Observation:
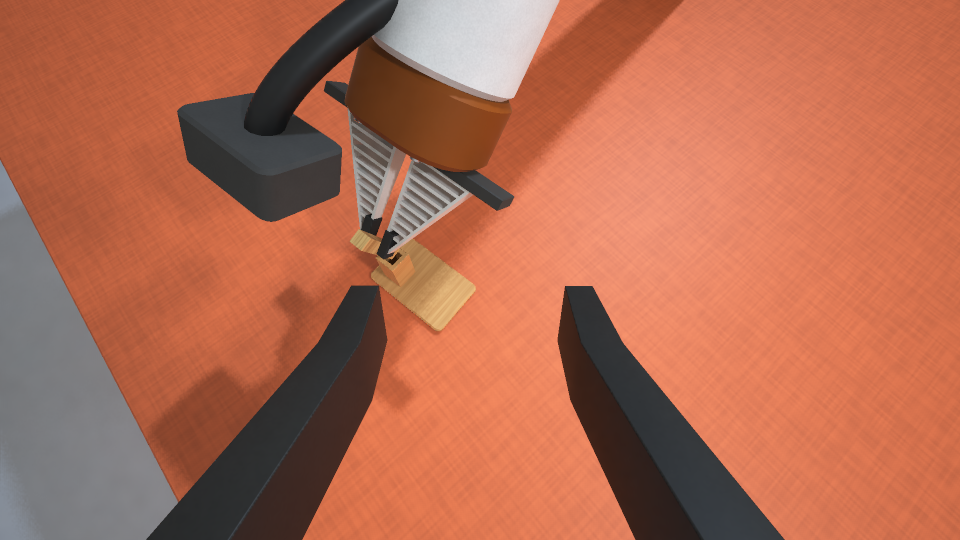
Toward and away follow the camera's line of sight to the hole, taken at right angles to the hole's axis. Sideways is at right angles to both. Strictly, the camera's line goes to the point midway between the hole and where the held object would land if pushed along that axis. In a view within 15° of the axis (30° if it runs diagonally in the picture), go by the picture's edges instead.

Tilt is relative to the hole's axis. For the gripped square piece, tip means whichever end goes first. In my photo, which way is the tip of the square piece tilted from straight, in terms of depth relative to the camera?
Away from the camera
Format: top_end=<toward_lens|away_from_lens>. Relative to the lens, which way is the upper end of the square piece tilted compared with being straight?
top_end=toward_lens
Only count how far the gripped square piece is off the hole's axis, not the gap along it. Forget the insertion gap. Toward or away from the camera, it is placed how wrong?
Too much toward the camera
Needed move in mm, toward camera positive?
-1.1 mm
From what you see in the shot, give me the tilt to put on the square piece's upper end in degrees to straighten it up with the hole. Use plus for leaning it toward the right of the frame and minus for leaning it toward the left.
13°
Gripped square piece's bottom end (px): (391, 250)
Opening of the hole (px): (392, 256)
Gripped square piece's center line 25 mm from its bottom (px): (377, 245)
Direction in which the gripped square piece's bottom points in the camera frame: [0.10, 0.06, 0.99]
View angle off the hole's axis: 27 degrees
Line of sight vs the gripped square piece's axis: 18 degrees
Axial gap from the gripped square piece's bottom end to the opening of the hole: 9.6 mm
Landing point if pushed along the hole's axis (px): (394, 256)
